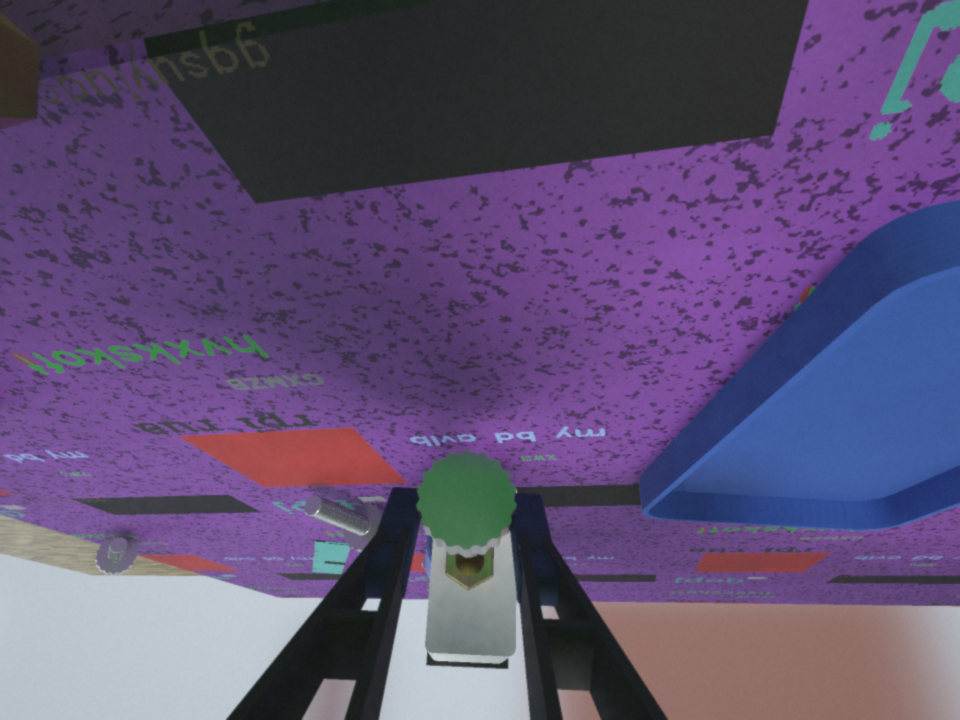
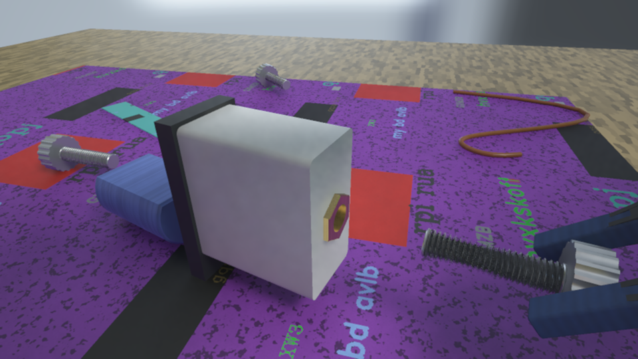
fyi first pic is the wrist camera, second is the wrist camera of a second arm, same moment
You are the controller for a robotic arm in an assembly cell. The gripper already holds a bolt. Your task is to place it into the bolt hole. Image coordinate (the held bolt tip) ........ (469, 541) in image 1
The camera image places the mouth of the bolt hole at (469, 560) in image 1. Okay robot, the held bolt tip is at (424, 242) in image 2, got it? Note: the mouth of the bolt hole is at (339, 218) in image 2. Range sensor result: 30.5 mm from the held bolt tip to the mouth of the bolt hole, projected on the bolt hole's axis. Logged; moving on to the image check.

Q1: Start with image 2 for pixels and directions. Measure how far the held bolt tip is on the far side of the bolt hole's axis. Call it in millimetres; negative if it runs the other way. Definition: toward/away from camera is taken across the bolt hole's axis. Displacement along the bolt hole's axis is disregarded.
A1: +0.5
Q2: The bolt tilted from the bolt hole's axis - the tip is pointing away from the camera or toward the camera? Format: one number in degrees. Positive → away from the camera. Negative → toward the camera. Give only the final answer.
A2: -1
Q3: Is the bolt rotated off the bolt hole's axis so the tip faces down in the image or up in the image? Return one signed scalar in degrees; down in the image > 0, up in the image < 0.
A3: +2
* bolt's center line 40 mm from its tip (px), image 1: (467, 507)
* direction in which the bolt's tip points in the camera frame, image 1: [0.00, 0.48, 0.88]
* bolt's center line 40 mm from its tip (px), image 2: (564, 280)
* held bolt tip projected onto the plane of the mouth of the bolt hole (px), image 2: (340, 216)
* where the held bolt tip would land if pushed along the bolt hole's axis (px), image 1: (467, 560)
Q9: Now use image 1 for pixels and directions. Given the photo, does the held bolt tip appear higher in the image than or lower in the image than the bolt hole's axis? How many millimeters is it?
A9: lower, 0.2 mm
